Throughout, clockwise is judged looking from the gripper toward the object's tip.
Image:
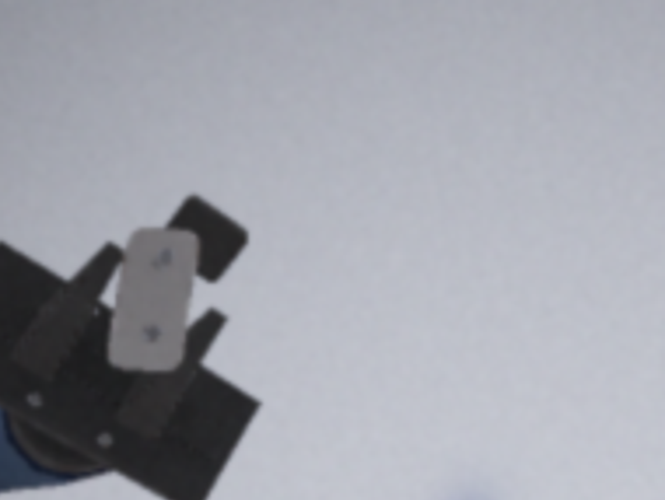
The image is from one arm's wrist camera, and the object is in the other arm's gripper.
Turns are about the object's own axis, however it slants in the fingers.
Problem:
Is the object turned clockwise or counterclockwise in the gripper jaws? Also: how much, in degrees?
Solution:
26.8 degrees clockwise
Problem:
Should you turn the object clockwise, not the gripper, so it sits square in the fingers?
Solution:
no
